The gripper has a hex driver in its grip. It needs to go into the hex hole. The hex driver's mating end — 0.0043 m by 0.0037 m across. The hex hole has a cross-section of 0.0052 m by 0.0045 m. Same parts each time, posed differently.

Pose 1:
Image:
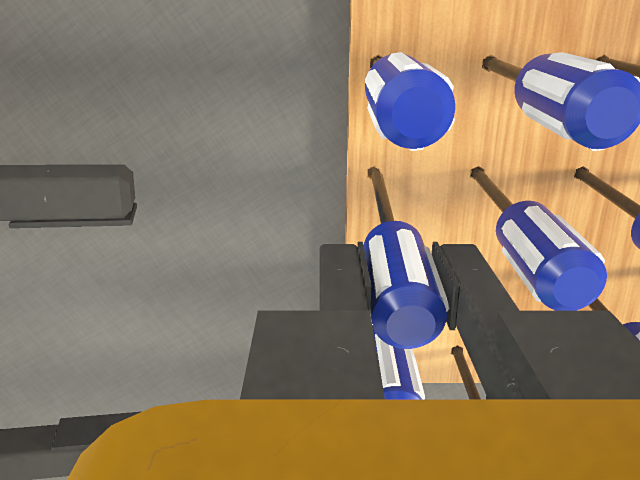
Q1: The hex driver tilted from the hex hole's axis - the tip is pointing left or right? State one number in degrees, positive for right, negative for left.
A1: +1

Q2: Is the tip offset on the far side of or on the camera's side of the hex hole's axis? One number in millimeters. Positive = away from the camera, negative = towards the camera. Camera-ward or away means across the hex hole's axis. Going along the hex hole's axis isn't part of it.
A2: -1.0

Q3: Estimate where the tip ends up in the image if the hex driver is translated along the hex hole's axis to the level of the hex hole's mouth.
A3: (375, 169)

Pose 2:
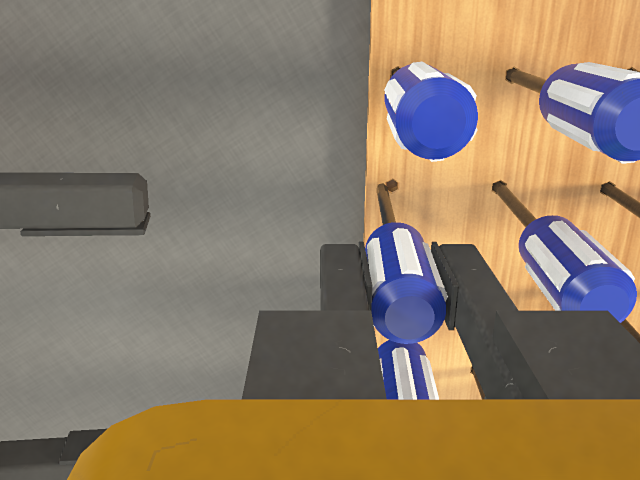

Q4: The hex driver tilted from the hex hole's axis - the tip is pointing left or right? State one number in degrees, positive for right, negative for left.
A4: 0

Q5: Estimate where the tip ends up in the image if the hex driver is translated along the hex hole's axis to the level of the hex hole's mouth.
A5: (381, 187)

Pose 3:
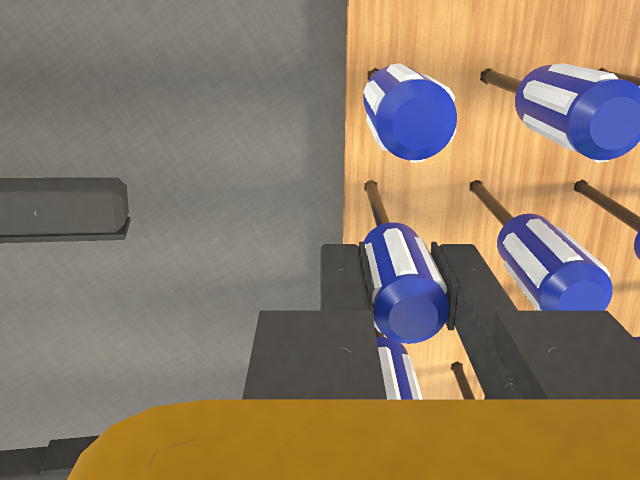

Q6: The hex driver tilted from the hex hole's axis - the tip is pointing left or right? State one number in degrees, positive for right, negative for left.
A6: 0

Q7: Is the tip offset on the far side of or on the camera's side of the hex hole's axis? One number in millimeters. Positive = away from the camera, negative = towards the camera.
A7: -0.1

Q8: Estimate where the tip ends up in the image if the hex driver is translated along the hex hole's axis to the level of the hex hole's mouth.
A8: (370, 186)

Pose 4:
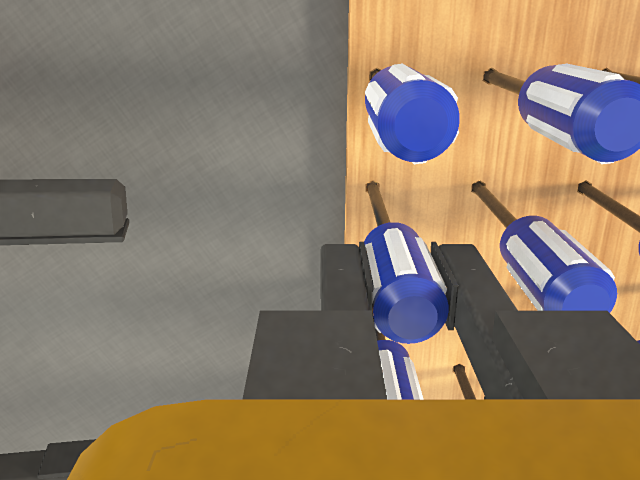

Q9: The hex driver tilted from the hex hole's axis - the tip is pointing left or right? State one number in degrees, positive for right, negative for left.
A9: 0

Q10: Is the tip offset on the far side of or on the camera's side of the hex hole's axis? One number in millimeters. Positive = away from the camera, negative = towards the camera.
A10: 0.0

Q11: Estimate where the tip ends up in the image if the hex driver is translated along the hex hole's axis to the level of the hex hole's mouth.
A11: (372, 187)

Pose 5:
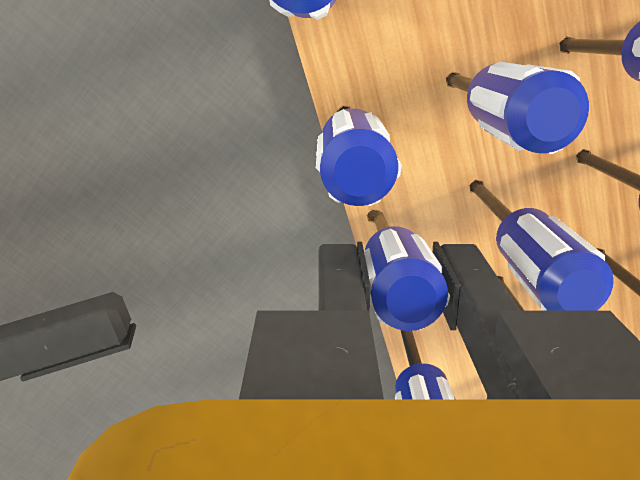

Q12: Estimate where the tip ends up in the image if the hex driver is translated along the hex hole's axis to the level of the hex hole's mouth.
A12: (378, 215)

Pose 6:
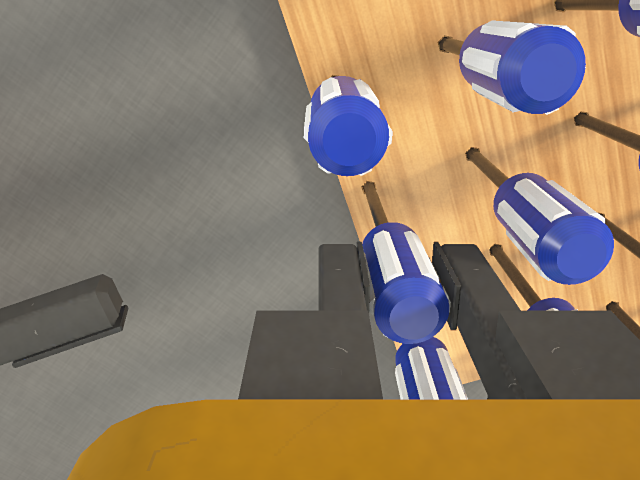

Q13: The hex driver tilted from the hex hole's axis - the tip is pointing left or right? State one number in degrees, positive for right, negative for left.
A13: -1

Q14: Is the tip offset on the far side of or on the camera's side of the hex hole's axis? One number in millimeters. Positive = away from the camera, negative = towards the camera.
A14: -0.2

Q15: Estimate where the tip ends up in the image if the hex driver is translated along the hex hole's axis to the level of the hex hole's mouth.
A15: (369, 187)

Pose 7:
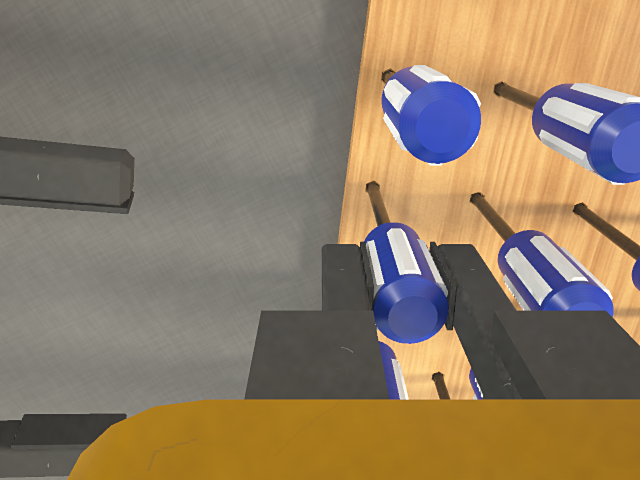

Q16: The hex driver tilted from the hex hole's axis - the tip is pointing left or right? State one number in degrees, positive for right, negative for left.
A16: 0

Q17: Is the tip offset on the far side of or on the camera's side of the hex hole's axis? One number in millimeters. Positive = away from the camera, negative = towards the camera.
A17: 0.0

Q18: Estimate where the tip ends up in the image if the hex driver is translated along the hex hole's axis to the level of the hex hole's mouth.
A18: (372, 188)

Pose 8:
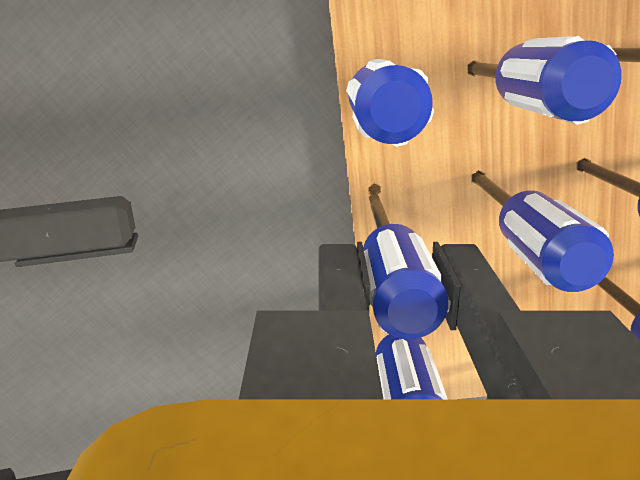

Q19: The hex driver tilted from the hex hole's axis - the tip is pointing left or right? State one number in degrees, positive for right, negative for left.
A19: 0

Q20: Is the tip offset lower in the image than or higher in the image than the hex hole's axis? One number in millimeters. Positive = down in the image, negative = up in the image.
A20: +1.8

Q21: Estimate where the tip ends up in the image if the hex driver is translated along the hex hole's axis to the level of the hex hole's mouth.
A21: (372, 194)
